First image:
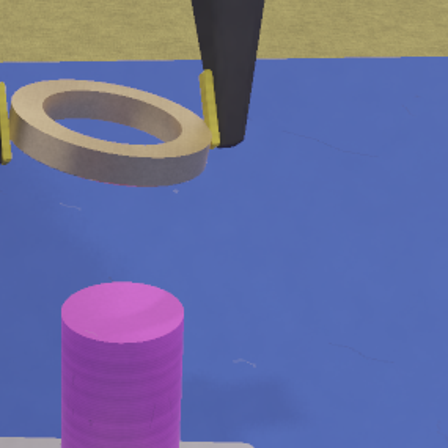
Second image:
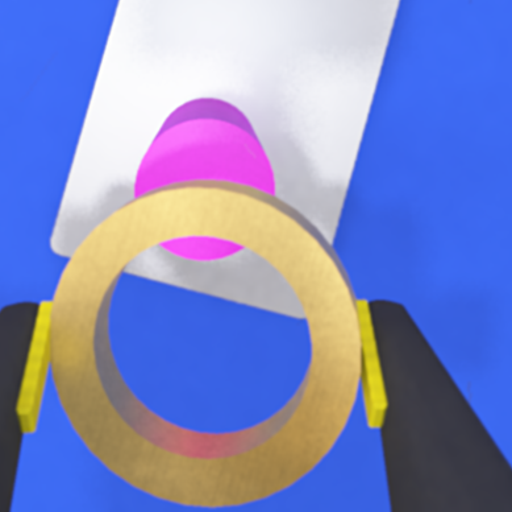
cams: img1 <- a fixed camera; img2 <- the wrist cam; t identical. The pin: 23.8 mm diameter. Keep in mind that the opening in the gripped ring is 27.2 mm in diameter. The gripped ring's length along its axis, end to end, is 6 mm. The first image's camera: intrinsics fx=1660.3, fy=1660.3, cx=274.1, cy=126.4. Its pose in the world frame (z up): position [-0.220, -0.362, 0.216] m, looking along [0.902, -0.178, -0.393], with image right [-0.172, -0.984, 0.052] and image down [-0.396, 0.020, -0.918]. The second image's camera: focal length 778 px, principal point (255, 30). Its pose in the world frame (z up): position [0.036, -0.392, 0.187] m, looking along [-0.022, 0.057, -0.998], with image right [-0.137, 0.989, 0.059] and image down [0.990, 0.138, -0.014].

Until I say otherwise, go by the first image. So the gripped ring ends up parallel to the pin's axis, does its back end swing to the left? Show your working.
Leading end at (107, 145)
10 mm back along its center line: (116, 97)
If it were straight, that would be at (107, 97)
The difference has a component of 9.0 px to the right
At about 5.27 px/mm, that's 9.0 / 5.27 = 1.7 mm
Its back end leans asin(1.7 / 10) = 10° that way, so its leading end points to the left
Answer: Yes

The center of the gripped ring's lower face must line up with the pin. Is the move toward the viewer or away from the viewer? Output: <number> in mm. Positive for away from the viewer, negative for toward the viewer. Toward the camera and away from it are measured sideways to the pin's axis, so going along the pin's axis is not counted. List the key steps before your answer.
Leading end at (107, 145), pin at (122, 311)
Gap along the axis ≈ 29.9 mm
Pushed straight on, it lands at (105, 282)
Its miss has a component of 29.4 px away from the viewer
Scale that way ≈ 2.49 px/mm
Offset = 29.4 / 2.49 = 11.8 mm
Answer: -11.8

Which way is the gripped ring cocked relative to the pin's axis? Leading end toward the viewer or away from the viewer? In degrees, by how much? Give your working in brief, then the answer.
If it were straight, the gripped ring would be seen about 66° from end-on
It's seen about 69° from end-on
Its back end leans 69 - 66 = 3° away from the viewer, so its leading end points toward the viewer
Answer: 3° toward
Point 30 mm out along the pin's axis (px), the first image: (125, 171)
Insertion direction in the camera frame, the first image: [-0.05, 0.92, 0.39]
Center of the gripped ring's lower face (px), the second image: (209, 328)
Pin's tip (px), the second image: (205, 189)
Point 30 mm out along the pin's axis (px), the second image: (203, 233)
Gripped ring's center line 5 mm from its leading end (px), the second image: (202, 344)
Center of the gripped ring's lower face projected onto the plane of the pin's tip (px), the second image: (209, 263)

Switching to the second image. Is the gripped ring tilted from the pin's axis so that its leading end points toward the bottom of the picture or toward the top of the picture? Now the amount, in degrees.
1° up
